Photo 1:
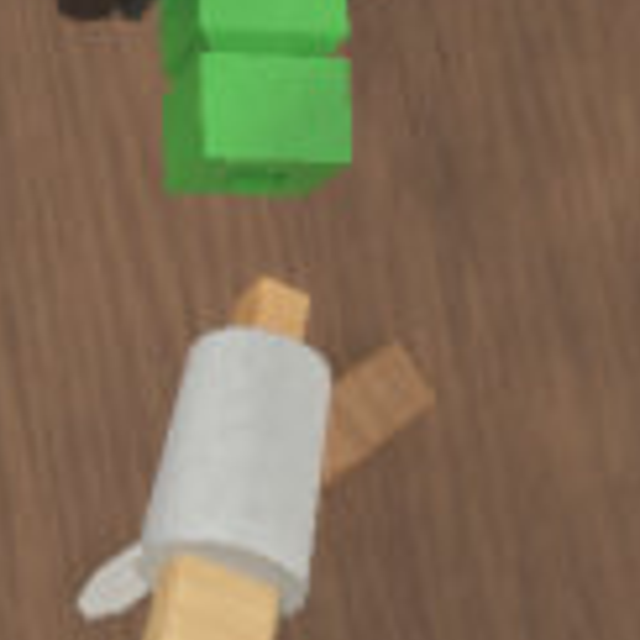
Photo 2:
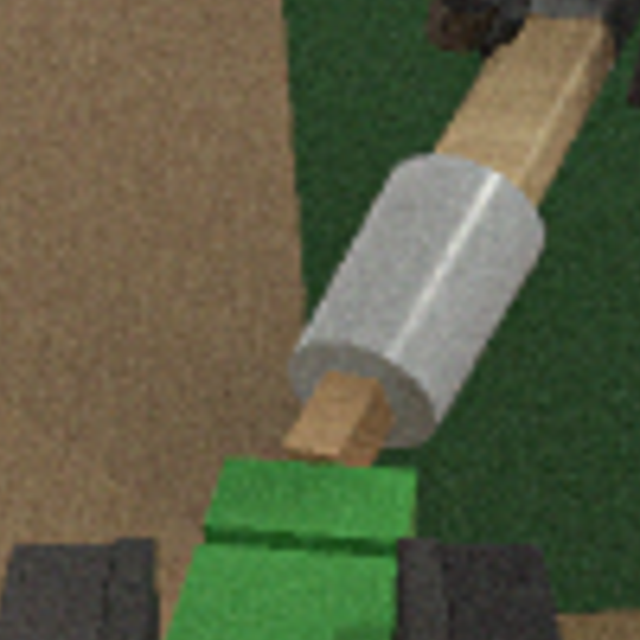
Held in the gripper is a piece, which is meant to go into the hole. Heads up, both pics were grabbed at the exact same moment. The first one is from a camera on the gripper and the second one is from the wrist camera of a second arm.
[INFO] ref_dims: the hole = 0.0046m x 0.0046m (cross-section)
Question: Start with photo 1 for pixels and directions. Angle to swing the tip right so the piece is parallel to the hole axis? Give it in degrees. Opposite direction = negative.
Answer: -10.2

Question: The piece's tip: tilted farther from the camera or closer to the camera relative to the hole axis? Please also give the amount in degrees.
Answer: Farther, 28.0 degrees

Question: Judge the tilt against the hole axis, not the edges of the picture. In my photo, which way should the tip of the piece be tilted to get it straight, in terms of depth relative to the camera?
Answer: Toward the camera

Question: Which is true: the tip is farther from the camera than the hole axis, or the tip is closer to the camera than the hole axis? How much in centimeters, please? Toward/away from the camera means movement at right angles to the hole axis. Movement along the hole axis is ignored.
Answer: Farther, 0.07 cm

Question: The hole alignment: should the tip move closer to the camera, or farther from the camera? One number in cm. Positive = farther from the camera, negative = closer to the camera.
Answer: -0.07

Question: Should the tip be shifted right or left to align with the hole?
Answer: Left
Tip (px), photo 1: [273, 297]
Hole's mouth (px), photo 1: [255, 178]
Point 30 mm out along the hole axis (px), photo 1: [266, 559]
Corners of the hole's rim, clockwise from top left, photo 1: [219, 184], [235, 170], [292, 172], [273, 186]
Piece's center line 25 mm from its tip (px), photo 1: [220, 577]
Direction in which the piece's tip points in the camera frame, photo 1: [0.19, -0.86, 0.48]
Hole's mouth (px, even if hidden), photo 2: [320, 545]
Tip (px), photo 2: [318, 471]
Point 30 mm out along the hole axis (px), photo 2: [369, 333]
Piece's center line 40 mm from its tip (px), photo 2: [535, 90]
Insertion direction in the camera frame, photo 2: [-0.15, 0.42, -0.90]
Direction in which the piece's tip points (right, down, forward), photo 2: [-0.44, 0.69, -0.57]
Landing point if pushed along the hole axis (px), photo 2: [298, 547]
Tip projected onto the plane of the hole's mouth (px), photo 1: [270, 179]

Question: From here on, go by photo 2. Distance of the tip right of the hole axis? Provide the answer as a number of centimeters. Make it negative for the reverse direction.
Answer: -0.13
